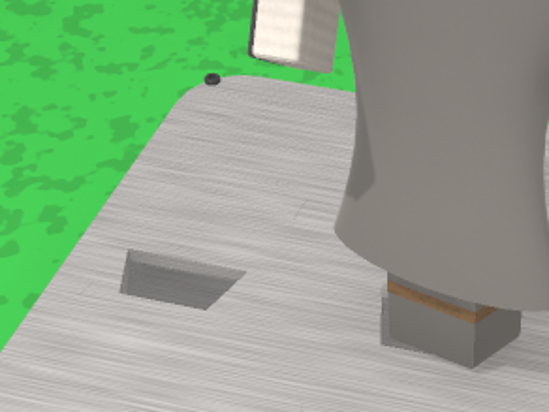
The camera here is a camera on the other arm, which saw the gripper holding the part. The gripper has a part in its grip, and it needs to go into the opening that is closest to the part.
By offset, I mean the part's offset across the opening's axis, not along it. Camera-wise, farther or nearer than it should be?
Nearer
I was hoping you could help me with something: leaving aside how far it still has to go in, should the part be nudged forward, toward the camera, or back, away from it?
back
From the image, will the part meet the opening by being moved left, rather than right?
Yes
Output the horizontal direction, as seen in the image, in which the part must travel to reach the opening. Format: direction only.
left
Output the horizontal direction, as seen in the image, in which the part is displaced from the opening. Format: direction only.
right
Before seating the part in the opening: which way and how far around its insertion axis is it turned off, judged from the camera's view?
clockwise 13°
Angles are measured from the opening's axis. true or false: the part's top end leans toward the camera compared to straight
false
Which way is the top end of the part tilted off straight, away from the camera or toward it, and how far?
Away from the camera, 2 degrees
